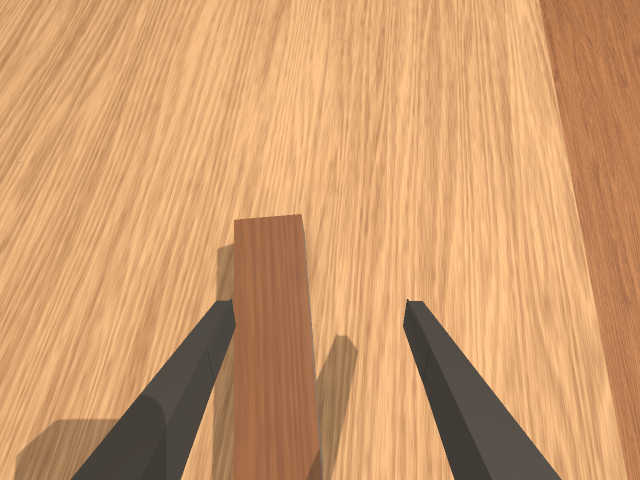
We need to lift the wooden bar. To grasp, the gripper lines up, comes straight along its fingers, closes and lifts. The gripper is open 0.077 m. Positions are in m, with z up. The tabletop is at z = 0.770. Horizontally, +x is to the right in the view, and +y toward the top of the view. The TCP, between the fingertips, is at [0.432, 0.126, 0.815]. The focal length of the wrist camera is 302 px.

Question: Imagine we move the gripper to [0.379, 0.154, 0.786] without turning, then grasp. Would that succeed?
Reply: No.

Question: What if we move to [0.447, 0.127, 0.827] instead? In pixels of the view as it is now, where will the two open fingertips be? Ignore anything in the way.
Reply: [263, 306] and [448, 306]

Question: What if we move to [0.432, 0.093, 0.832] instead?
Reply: [212, 400] and [425, 401]

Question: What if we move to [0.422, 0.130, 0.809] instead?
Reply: [218, 305] and [380, 305]
